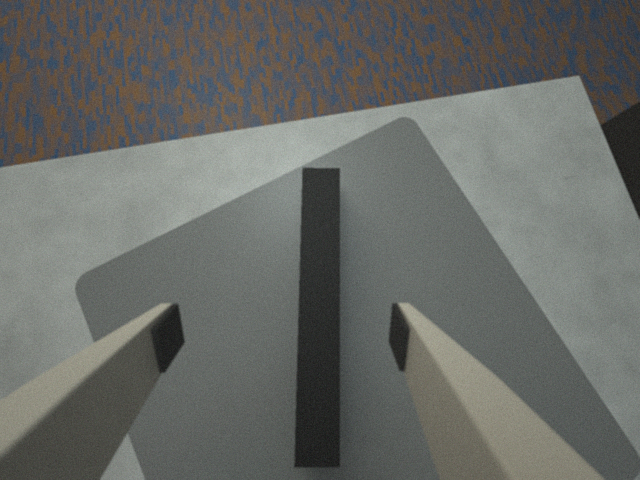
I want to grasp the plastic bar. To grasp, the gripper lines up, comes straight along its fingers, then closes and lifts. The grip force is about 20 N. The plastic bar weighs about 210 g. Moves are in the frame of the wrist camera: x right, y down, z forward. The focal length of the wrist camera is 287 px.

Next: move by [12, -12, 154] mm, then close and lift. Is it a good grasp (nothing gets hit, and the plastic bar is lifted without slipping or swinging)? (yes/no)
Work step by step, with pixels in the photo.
Open fingertips: [280, 258] and [360, 258]
Their height above the table: 9 mm
Way in: clear.
The fingers overlap it by 30 mm from their tips.
Width at the pads: 31 mm
Once gripped, the pads press on it head-on.
Weight: about 210 g
Center of mass: [319, 302]
The pads can hold that.
Answer: yes

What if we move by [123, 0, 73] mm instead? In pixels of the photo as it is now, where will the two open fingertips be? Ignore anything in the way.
[448, 287] and [566, 287]

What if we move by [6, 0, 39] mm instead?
[234, 299] and [382, 298]

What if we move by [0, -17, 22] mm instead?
[207, 268] and [377, 268]

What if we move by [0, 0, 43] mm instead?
[224, 297] and [368, 297]

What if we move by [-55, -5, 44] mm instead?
[114, 286] and [258, 285]

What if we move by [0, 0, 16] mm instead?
[201, 311] and [380, 310]

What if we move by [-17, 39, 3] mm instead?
[138, 433] and [340, 431]

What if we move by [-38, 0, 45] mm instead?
[147, 296] and [291, 296]
